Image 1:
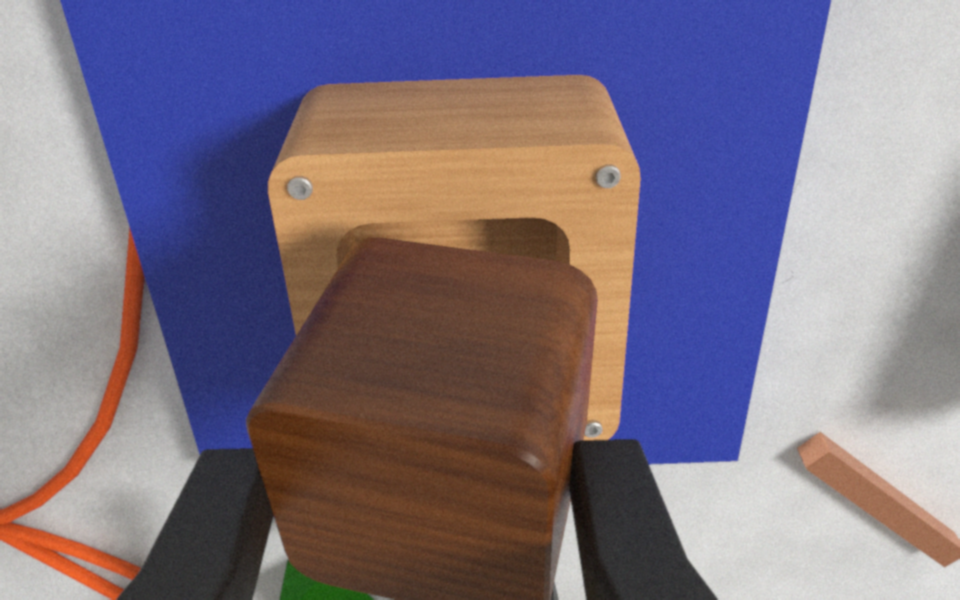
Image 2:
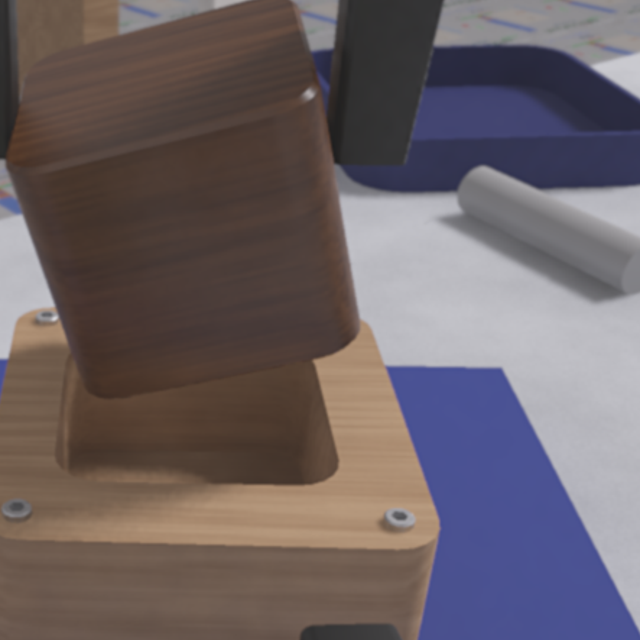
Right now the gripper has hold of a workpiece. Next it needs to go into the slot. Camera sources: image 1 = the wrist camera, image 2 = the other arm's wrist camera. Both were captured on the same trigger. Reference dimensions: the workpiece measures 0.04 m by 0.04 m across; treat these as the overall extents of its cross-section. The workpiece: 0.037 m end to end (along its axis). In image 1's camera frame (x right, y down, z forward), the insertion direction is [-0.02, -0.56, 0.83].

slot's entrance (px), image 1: [456, 317]
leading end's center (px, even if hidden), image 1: [472, 343]
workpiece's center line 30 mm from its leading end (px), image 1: [417, 488]
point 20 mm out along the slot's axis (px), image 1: [456, 388]
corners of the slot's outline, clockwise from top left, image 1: [331, 224], [571, 215], [564, 398], [358, 405]
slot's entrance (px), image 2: [192, 406]
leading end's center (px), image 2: [214, 303]
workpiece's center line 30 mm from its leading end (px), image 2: [167, 121]
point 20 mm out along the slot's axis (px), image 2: [199, 288]
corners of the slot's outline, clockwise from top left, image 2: [67, 341], [310, 345], [346, 487], [51, 480]
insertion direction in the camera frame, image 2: [0.01, 0.84, 0.54]
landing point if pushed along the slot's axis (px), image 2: [209, 389]
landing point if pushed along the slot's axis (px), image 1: [471, 293]

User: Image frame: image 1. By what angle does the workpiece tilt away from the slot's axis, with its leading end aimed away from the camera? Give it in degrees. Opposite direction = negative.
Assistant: -6

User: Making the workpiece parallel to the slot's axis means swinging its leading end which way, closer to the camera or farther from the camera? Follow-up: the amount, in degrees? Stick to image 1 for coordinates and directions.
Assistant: farther, 6°

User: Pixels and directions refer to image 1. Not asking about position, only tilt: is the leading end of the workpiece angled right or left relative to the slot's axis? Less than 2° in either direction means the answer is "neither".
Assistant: right

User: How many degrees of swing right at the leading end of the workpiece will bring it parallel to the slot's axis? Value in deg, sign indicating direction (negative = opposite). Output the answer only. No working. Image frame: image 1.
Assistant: -16

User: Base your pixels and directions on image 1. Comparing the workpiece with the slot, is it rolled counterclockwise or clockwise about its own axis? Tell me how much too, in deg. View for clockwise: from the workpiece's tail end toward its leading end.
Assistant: clockwise, 1°

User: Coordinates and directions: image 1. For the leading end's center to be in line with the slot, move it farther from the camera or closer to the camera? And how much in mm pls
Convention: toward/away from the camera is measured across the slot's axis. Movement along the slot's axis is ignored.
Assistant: farther, 5 mm

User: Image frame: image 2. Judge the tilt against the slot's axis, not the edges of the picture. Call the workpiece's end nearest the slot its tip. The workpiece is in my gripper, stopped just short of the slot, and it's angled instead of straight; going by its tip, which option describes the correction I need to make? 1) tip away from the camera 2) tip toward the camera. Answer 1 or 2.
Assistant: 2

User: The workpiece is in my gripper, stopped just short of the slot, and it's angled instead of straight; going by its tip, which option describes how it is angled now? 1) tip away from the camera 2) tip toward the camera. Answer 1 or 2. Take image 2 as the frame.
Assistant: 1
